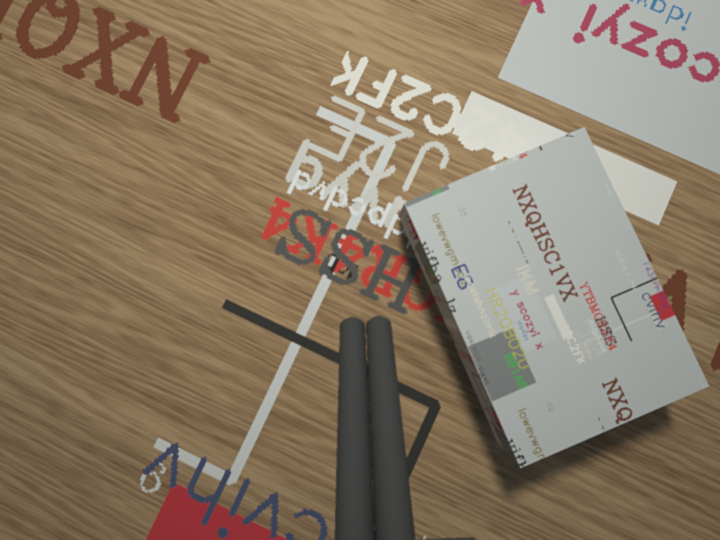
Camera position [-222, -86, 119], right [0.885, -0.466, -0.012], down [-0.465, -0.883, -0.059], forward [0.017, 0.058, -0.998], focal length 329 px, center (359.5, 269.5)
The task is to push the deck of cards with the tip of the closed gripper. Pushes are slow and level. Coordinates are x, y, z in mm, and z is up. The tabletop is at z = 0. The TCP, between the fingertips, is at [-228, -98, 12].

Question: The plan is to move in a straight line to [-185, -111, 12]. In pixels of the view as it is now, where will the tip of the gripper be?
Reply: [499, 301]

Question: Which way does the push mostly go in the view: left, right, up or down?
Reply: right

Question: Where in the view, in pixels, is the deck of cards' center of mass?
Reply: [538, 292]

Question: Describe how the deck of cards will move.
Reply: It slides along with almost no turn.
